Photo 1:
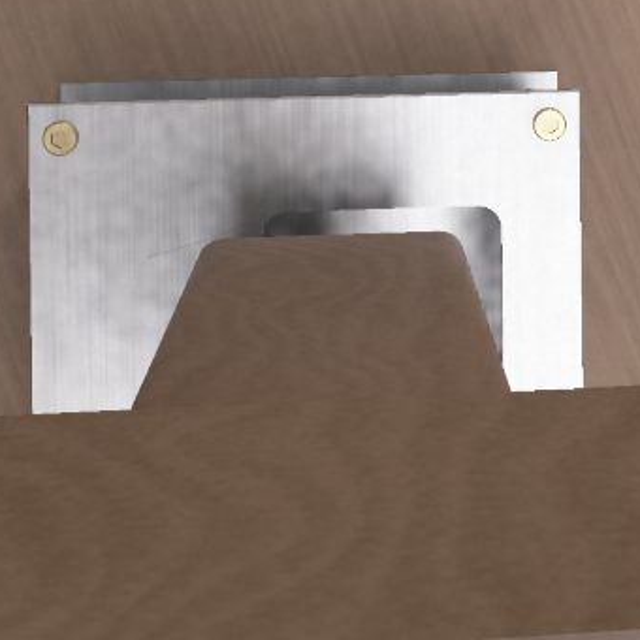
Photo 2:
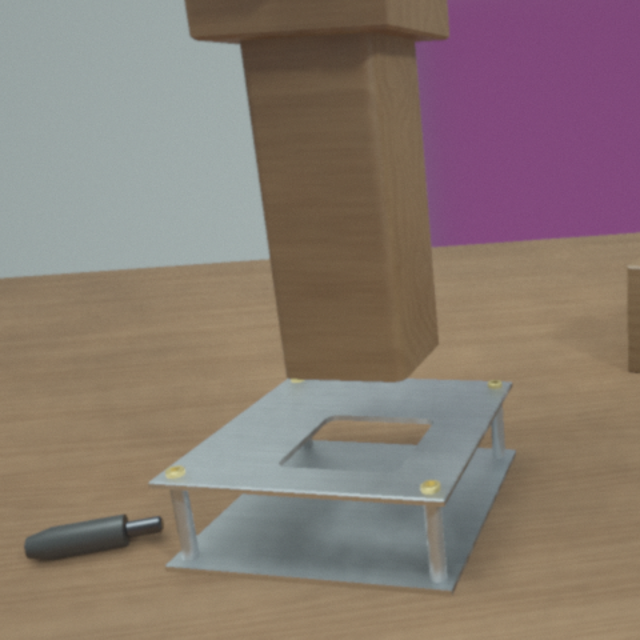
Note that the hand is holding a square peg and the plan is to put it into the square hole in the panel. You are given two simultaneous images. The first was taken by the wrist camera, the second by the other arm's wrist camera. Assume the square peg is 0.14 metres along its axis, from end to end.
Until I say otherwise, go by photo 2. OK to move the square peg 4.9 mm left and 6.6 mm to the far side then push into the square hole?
No. That move goes the wrong way. Move the square peg 4.9 mm left and 6.6 mm to the near side. Then guide it straight in.
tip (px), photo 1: [333, 367]
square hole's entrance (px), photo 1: [384, 328]
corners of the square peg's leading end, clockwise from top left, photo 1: [196, 239], [463, 229], [467, 492], [200, 507]
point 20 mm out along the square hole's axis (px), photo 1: [387, 365]
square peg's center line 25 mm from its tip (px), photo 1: [331, 425]
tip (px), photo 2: [366, 359]
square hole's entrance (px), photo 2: [359, 441]
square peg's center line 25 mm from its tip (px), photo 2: [358, 284]
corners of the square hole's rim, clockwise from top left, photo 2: [274, 466], [329, 414], [436, 419], [396, 473]
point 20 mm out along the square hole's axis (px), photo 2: [353, 383]
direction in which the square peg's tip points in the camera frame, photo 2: [0.04, 0.96, 0.28]
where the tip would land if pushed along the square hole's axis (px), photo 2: [374, 431]
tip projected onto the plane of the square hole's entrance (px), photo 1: [335, 320]
